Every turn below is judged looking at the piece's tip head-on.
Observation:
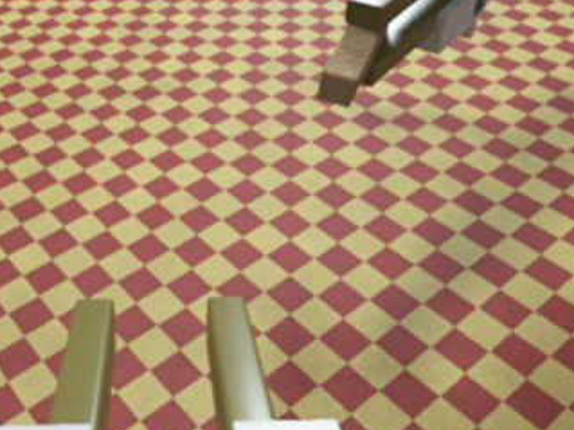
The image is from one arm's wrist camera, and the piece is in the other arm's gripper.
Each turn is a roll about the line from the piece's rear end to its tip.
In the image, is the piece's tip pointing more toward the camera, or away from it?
toward
